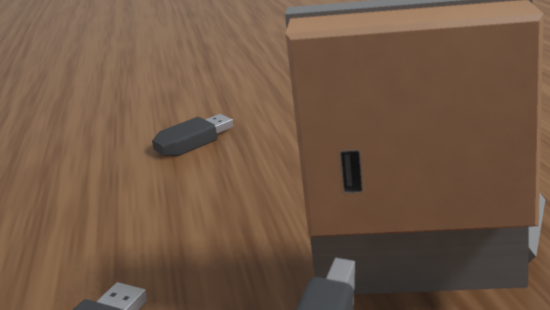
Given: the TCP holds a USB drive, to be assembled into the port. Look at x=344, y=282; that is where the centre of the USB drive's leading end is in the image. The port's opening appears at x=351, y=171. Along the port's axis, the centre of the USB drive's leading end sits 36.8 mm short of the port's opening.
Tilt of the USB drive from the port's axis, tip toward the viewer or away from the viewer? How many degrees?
Away, 4°
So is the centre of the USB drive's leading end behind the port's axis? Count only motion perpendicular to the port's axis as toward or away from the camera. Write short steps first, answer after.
Tip at x=344, y=282, port at x=351, y=171
Gap along the axis ≈ 36.8 mm
Pushed straight in, it lands at x=344, y=194
Its miss has a component of 22.5 px away from the viewer
Scale that way ≈ 3.22 px/mm
Offset = 22.5 / 3.22 = 7.0 mm
Answer: Yes
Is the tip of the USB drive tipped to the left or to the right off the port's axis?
Right
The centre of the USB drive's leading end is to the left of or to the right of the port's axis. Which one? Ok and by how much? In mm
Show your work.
Tip at x=344, y=282, port at x=351, y=171
Gap along the axis ≈ 36.8 mm
Pushed straight in, it lands at x=344, y=194
Its miss has a component of 6.7 px to the left
Scale that way ≈ 3.65 px/mm
Offset = 6.7 / 3.65 = 1.8 mm
Answer: Left, 1.8 mm
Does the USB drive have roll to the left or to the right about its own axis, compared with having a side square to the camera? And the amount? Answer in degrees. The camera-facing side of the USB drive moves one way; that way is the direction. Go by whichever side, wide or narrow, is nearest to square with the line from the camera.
Left, 17°
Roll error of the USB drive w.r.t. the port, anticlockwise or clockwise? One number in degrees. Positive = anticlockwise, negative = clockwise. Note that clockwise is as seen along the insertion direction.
-5
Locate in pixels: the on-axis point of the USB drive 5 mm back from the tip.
x=339, y=296
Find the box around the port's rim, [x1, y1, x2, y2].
[340, 150, 362, 192]
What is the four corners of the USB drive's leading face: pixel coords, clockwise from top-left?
x=335, y=257, x=355, y=260, x=353, y=308, x=334, y=304
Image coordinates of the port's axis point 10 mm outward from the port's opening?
x=351, y=191
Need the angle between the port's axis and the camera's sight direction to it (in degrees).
29°
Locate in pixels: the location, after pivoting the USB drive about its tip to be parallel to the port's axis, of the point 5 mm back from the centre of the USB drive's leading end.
x=344, y=298
